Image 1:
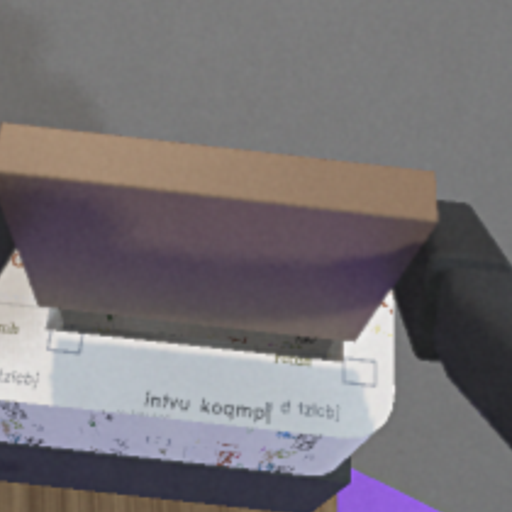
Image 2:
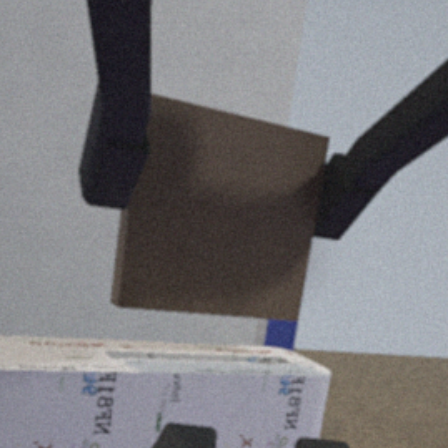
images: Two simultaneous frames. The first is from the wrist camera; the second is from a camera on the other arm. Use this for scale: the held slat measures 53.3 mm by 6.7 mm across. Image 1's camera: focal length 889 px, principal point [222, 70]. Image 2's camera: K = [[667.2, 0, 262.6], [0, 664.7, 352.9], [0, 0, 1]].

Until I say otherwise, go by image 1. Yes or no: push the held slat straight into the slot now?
Yes. It's lined up and straight, so slide it straight in.
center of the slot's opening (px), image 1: [196, 326]
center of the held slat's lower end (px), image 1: [198, 305]
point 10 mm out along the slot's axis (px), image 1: [198, 309]
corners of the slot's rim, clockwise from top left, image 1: [52, 290], [344, 323], [343, 362], [45, 329]
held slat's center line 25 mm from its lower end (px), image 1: [205, 251]
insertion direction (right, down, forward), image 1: [-0.05, 0.53, 0.85]
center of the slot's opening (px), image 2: [203, 357]
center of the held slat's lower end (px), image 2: [209, 312]
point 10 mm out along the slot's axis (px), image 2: [208, 322]
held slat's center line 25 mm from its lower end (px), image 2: [222, 220]
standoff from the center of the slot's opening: 12.6 mm
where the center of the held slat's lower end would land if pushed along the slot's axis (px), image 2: [203, 357]
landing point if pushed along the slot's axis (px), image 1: [196, 326]
